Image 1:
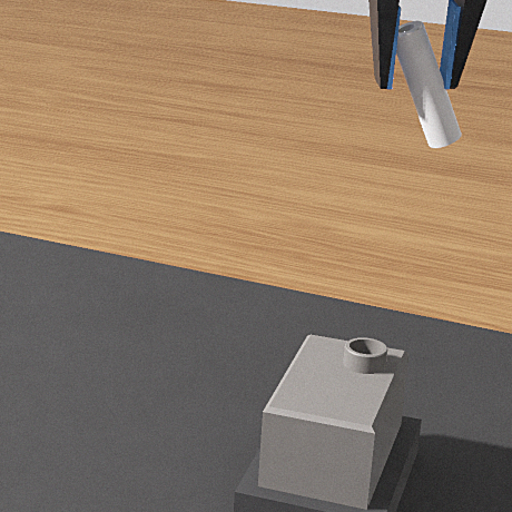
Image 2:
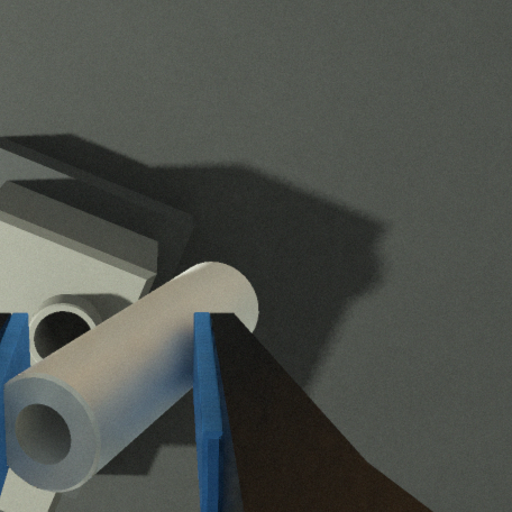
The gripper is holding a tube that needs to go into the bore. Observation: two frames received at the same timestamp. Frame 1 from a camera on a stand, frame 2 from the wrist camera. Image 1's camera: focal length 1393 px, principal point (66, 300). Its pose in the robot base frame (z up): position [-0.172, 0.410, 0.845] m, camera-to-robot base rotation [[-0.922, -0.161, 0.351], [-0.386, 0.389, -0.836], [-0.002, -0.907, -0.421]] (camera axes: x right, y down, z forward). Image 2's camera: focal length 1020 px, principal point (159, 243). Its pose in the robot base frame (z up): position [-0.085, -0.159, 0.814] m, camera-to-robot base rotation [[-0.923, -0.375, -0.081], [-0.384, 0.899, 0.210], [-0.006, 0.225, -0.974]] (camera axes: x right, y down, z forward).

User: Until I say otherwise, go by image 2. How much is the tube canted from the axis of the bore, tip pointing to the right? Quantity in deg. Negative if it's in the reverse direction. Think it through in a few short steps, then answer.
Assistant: Tip at (215, 305)
30 mm back along its center line: (121, 375)
If it were straight, that would be at (228, 380)
The difference has a component of 106.2 px to the left
At about 8.67 px/mm, that's 106.2 / 8.67 = 12.2 mm
Its rear end leans asin(12.2 / 30) = 24° that way, so its tip points to the right
Final answer: +24
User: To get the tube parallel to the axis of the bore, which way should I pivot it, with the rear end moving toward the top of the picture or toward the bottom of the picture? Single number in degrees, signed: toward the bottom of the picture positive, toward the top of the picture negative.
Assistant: -1
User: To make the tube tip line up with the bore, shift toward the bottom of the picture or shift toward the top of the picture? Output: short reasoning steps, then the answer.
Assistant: Tip at (215, 305), bore at (63, 339)
Gap along the axis ≈ 75.0 mm
Pushed straight in, it lands at (199, 206)
Its miss has a component of 133.6 px toward the top of the picture
Scale that way ≈ 4.45 px/mm
Offset = 133.6 / 4.45 = 30.0 mm
Final answer: down
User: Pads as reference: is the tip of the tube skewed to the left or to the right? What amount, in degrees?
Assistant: 24° right
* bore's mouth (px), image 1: (366, 346)
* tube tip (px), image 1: (445, 139)
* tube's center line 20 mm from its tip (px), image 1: (429, 94)
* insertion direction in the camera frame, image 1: [0.00, 0.91, 0.42]
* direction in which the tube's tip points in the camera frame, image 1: [0.41, 0.82, 0.40]
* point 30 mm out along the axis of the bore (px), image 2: (48, 389)
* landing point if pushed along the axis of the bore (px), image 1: (424, 313)
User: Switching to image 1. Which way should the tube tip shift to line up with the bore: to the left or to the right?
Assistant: left
